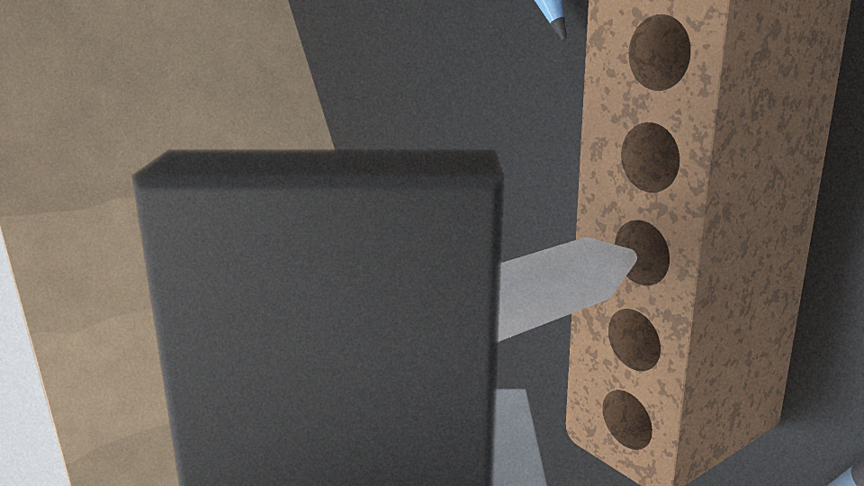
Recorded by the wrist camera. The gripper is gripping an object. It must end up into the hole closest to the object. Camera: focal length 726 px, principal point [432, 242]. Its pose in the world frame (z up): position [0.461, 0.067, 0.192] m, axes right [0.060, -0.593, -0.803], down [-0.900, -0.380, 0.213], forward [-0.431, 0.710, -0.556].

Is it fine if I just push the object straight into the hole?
Yes. It's lined up and straight, so guide it straight in.
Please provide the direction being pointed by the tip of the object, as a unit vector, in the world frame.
[0.00, 0.00, -1.00]
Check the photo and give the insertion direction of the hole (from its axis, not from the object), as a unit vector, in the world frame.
[0.00, 0.00, -1.00]
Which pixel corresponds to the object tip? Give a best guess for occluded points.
[630, 256]
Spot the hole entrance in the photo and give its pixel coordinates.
[641, 253]
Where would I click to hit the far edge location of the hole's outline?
[617, 261]
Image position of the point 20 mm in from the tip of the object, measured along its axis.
[577, 274]
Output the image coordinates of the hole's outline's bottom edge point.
[653, 285]
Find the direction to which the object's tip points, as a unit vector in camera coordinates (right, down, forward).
[0.80, -0.21, 0.56]
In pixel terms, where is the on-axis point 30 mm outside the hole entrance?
[560, 280]
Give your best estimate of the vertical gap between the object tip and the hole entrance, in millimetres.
4.2
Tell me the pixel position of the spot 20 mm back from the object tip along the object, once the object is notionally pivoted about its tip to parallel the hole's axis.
[577, 274]
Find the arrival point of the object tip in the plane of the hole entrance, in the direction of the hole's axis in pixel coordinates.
[640, 253]
